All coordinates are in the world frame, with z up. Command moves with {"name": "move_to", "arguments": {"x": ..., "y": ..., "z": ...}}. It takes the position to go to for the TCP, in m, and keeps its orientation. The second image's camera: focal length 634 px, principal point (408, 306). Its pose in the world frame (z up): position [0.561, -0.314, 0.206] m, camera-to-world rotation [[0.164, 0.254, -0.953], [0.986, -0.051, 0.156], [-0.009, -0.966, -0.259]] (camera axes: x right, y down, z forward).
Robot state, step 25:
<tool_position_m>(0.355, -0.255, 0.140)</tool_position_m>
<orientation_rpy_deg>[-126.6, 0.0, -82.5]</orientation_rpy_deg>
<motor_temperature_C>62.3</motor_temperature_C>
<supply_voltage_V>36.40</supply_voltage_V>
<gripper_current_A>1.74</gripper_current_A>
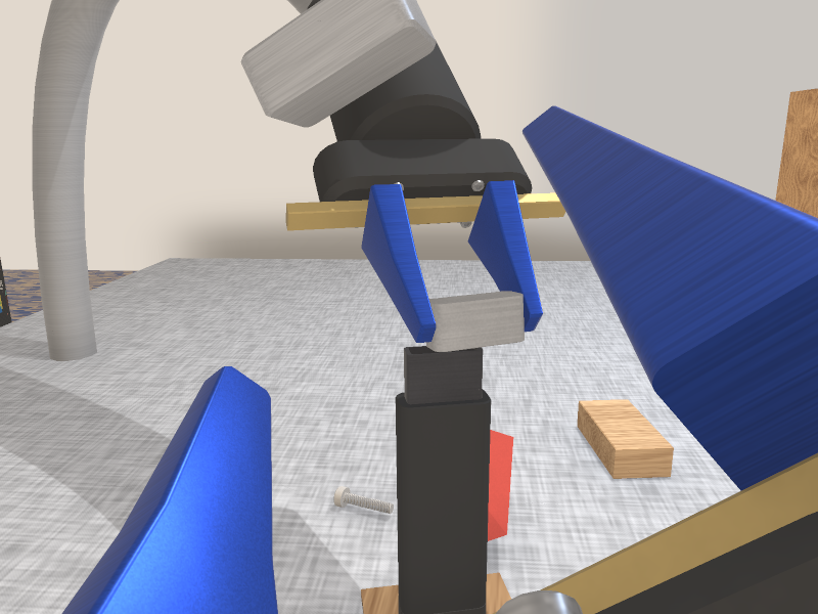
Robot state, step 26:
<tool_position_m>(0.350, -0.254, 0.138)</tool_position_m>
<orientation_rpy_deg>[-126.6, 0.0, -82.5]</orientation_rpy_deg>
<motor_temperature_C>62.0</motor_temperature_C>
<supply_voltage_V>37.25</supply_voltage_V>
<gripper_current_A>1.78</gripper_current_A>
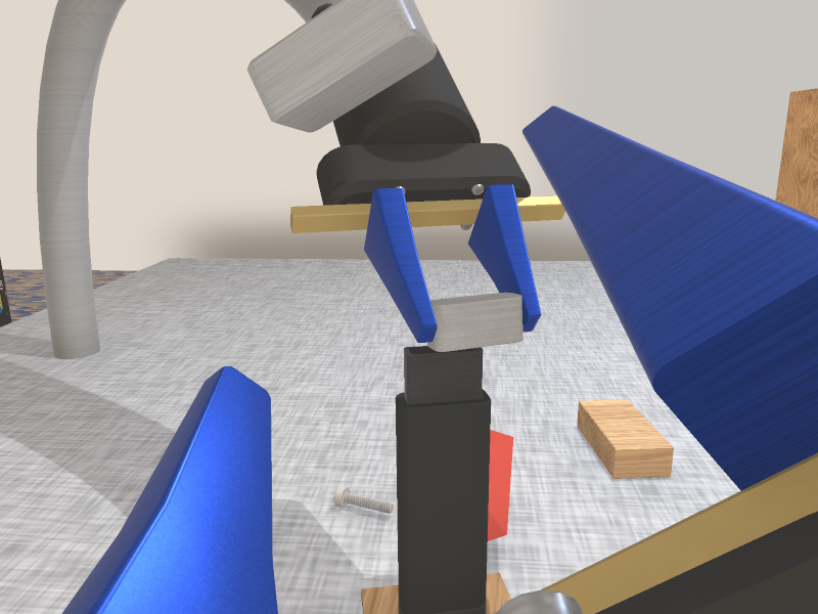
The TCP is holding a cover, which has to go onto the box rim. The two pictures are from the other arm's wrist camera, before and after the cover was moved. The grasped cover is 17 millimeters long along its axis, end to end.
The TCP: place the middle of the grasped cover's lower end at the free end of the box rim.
{"name": "move_to", "arguments": {"x": 0.340, "y": -0.264, "z": 0.133}}
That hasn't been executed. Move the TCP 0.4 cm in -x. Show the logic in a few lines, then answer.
Now at (0.350, -0.254, 0.138)
Move by (-0.004, 0.000, 0.000)
x: 0.350 - 0.004 = 0.346
y: -0.254 + 0.000 = -0.254
z: 0.138 + 0.000 = 0.138
Answer: {"name": "move_to", "arguments": {"x": 0.346, "y": -0.254, "z": 0.138}}
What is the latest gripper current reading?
1.78 A
